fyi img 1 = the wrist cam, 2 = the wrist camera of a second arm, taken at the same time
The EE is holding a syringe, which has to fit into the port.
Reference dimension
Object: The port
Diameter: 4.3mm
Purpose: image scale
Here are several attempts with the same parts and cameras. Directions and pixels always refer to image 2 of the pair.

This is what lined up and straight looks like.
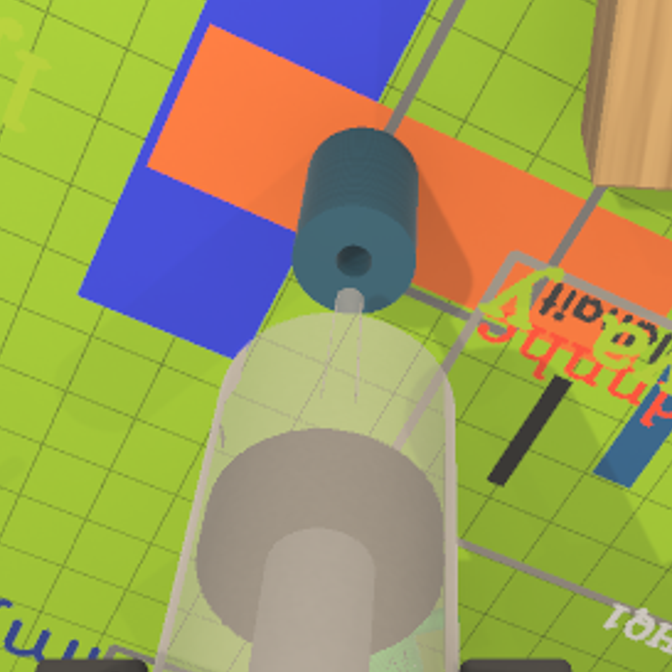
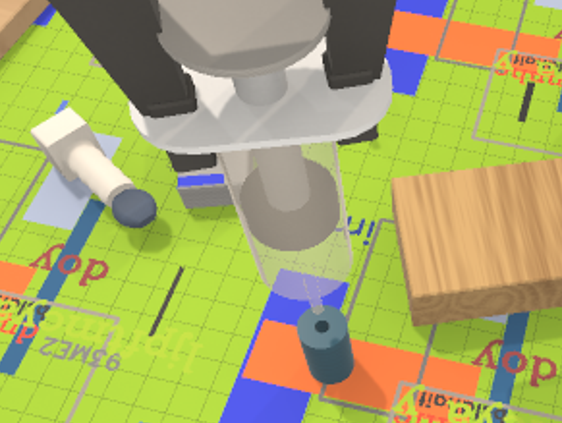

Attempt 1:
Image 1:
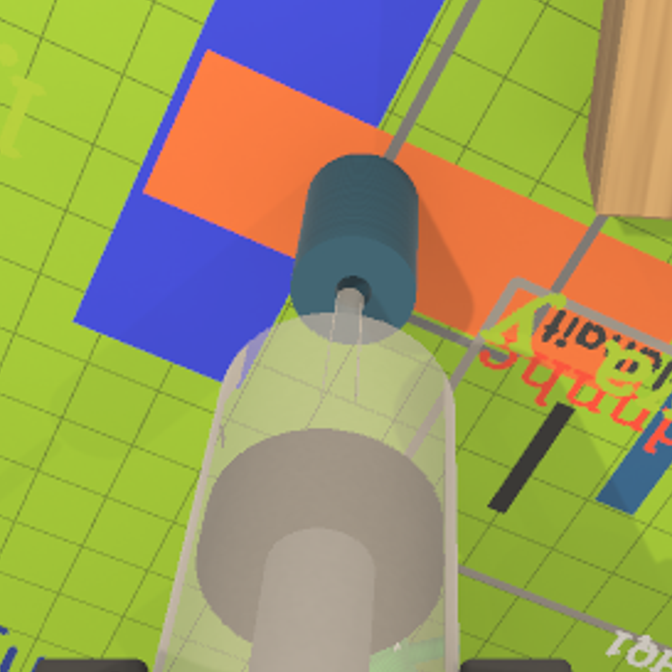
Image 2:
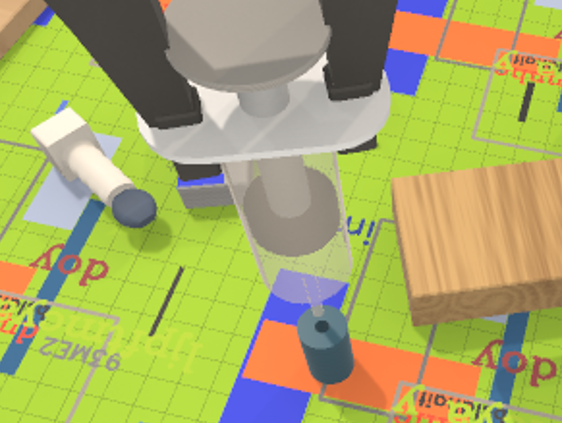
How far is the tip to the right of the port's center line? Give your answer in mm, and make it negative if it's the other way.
0

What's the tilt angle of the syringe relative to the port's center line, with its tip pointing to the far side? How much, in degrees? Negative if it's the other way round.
0

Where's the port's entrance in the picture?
(322, 326)

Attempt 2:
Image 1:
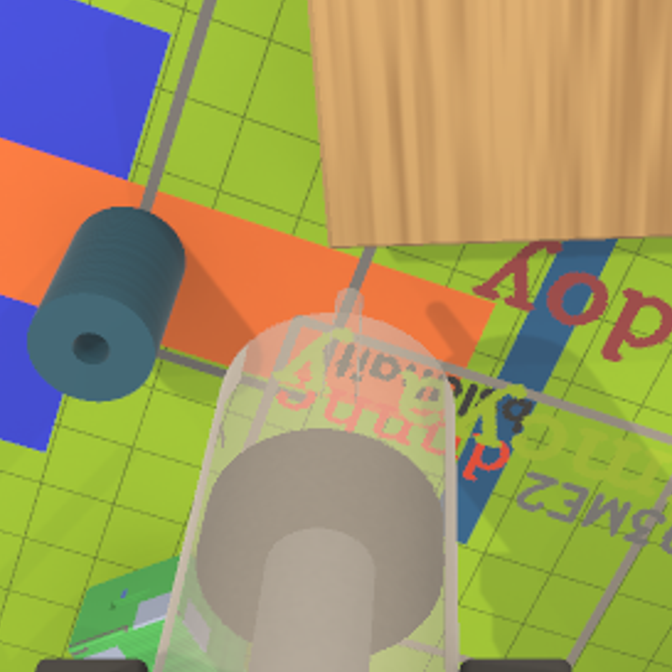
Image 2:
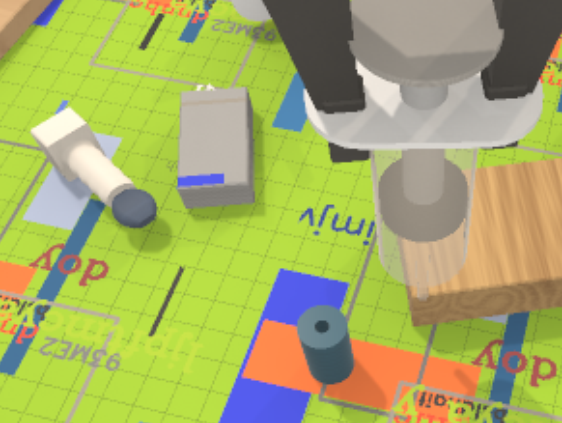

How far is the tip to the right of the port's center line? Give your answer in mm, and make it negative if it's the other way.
+30

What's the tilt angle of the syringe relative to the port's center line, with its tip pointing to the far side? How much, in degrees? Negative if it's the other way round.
+1

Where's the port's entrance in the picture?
(322, 326)

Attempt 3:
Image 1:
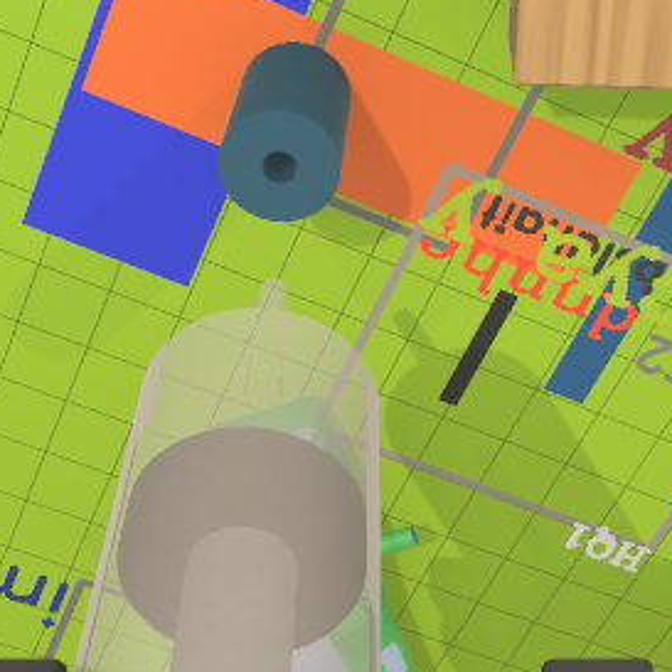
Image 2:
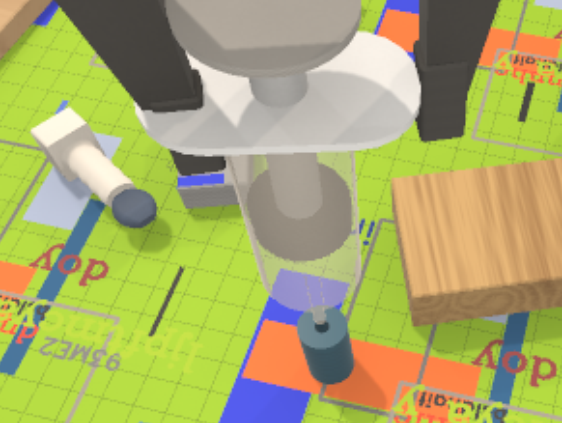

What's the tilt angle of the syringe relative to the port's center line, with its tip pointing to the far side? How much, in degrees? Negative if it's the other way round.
+1

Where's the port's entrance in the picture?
(322, 326)

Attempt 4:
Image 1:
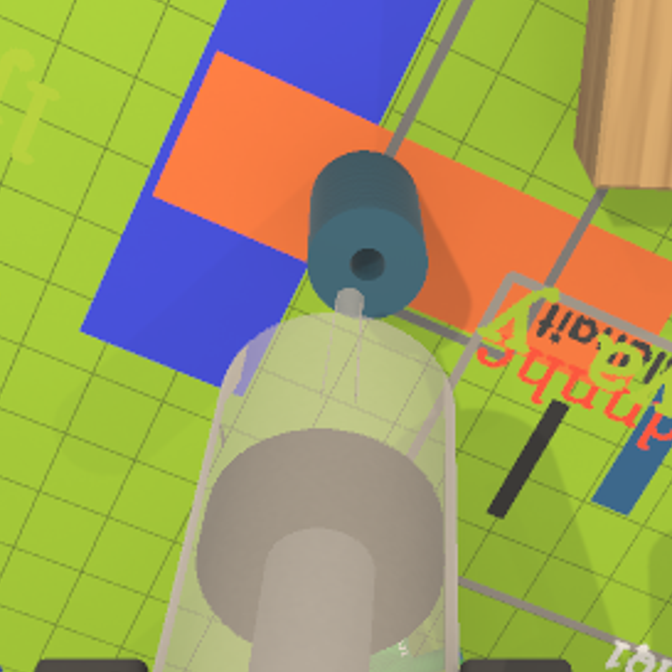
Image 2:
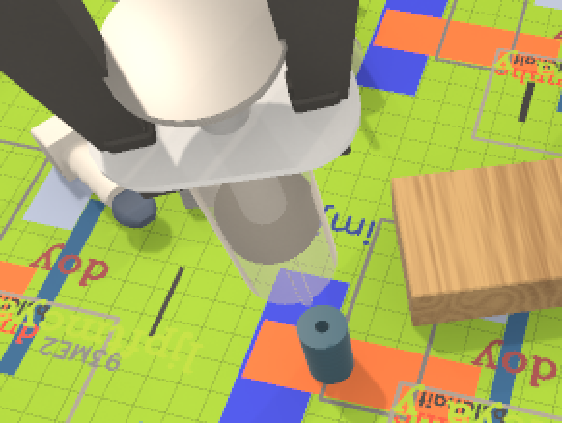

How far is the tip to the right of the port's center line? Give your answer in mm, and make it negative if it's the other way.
-2

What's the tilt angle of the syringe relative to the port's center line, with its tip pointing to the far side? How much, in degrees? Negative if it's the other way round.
+7

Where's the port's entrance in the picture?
(322, 326)

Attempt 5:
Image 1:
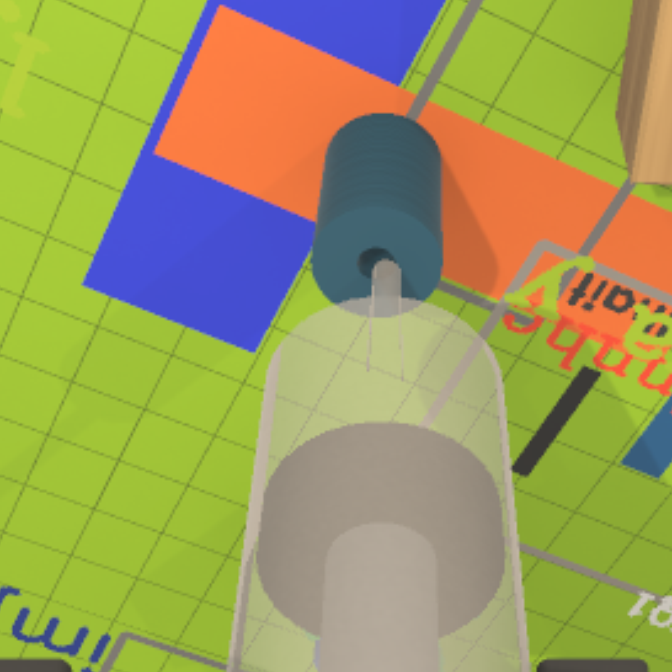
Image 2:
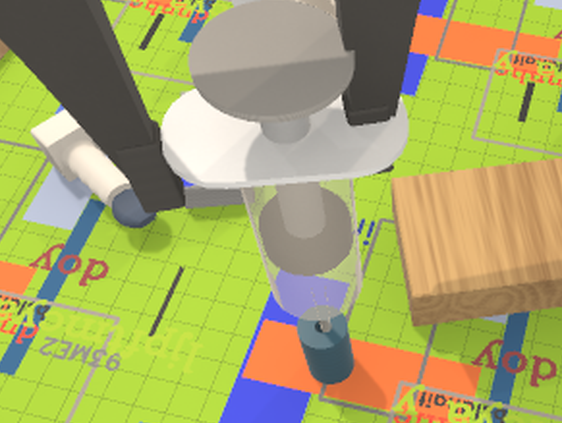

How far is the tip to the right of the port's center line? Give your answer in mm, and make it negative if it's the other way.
+1

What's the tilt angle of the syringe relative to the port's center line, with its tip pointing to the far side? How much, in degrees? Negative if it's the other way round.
0

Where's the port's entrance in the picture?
(322, 326)
